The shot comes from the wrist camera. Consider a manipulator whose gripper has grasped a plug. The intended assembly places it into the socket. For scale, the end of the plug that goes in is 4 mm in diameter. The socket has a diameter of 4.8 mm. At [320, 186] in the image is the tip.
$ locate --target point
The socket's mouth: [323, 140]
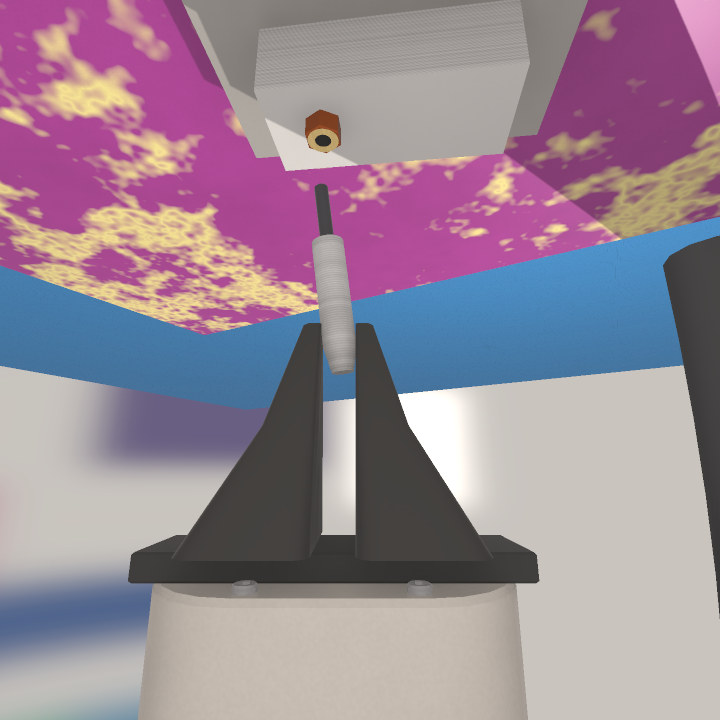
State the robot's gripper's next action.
Swing the plug's back end 7 degrees left and 3 degrees towards the camera, pivoting on its tip. Move the plug 2.6 mm towards the camera. Then push it straight in.
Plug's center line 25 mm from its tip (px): [330, 265]
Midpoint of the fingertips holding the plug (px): [338, 326]
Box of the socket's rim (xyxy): [315, 134, 331, 146]
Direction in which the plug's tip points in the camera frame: [-0.12, -0.97, 0.23]
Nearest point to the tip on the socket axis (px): [322, 180]
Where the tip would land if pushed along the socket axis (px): [322, 147]
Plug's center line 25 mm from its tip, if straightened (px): [318, 263]
